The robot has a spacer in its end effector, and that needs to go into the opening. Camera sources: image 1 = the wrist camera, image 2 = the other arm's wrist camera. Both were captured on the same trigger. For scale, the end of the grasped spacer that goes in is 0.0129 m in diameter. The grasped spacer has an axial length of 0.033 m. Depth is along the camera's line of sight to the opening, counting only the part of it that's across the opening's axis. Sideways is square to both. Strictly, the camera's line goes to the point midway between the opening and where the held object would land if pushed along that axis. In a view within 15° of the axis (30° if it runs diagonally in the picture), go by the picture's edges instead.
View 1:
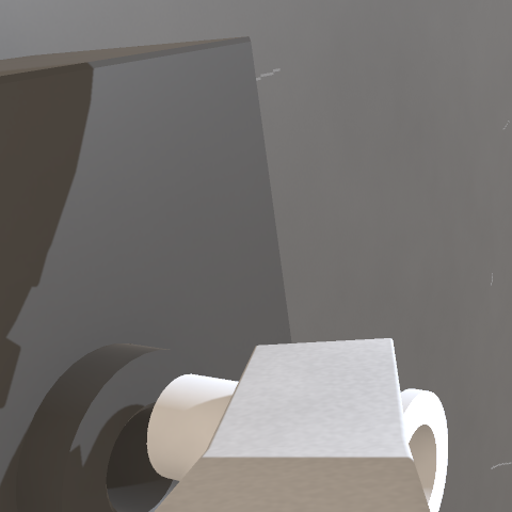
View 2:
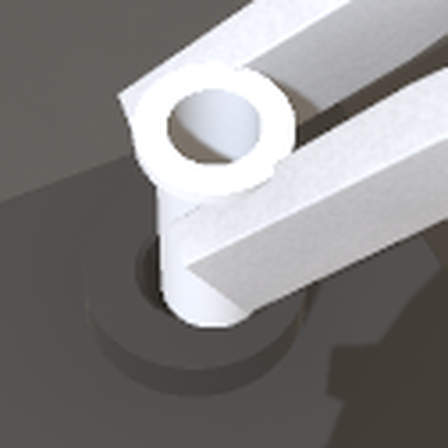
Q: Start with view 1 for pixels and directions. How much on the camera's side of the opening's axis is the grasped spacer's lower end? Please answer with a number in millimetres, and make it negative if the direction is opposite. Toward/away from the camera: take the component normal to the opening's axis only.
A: 3.8
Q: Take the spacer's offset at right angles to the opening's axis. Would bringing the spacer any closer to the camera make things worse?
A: Yes
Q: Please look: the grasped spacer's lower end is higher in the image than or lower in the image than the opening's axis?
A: higher
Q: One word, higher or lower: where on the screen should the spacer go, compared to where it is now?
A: lower
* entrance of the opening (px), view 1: [150, 462]
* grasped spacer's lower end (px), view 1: [182, 425]
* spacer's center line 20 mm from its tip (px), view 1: [317, 452]
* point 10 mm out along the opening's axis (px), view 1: [210, 476]
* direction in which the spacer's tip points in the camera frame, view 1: [-0.89, -0.02, 0.46]
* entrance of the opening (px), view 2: [194, 268]
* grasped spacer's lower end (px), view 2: [213, 282]
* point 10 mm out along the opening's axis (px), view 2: [193, 226]
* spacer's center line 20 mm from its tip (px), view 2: [213, 193]
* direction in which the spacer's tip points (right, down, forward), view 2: [0.02, 0.55, 0.83]
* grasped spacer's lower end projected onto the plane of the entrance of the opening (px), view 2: [212, 308]
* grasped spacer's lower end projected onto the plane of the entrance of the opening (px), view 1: [144, 417]
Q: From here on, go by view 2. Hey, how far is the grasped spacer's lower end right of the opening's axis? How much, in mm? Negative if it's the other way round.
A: 2.4
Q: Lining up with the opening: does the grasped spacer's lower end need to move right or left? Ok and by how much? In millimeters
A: 2.4 mm left
